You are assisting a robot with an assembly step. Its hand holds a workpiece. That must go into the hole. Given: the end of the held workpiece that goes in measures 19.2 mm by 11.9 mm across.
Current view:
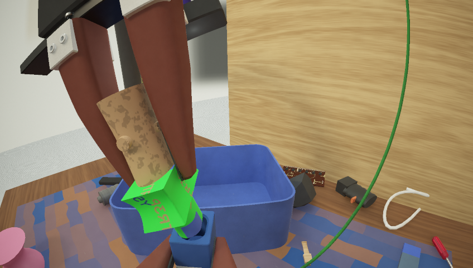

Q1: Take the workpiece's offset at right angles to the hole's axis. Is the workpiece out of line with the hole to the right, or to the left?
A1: left

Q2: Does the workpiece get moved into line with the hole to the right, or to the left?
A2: right

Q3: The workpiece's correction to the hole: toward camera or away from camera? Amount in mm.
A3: Away from camera, 5.1 mm.

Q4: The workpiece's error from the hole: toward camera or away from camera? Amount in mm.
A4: Toward camera, 5.1 mm.

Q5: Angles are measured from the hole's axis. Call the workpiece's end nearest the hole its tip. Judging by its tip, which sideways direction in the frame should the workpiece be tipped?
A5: Left
